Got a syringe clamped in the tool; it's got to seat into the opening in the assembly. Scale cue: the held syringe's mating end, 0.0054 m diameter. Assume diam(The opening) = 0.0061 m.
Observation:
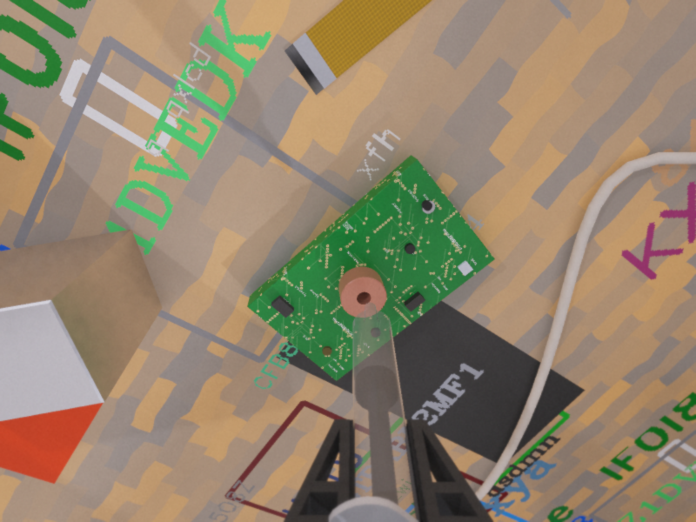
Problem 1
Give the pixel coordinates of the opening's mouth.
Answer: (363, 298)
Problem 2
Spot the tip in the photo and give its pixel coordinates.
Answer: (370, 306)
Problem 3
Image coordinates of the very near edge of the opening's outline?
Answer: (362, 292)
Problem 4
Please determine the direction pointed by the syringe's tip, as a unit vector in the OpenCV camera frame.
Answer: [0.01, -0.45, 0.89]
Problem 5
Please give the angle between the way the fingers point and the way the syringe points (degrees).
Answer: 0.0°
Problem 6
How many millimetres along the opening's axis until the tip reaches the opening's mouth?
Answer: 9.6 mm
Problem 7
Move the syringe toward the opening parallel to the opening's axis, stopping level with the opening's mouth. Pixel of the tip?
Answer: (366, 295)
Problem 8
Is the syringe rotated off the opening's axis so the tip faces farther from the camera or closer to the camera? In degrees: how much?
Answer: Closer, 0.9°
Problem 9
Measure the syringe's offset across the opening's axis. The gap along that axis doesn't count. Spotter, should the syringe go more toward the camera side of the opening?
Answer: No
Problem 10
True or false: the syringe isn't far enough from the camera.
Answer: True
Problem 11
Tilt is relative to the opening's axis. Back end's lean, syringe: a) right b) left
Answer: b
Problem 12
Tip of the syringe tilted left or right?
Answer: Right
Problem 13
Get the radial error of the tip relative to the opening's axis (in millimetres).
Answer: 1.9 mm
